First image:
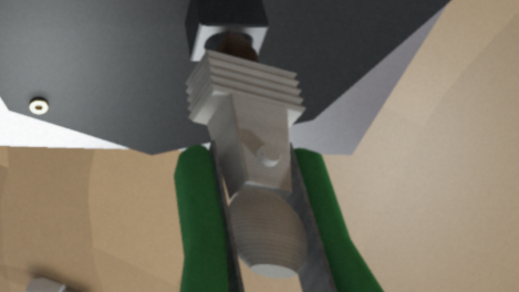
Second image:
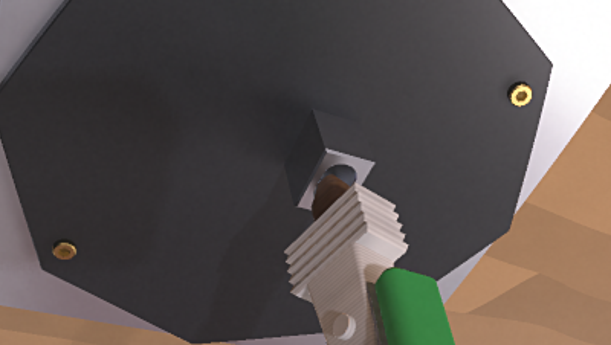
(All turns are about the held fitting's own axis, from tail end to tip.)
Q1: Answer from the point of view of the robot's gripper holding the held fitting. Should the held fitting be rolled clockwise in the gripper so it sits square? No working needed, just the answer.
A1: no

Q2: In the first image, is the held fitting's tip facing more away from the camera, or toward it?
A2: away

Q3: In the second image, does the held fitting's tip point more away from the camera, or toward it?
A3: away

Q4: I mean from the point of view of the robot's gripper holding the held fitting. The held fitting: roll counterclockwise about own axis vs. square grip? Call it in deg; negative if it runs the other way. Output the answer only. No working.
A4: -15
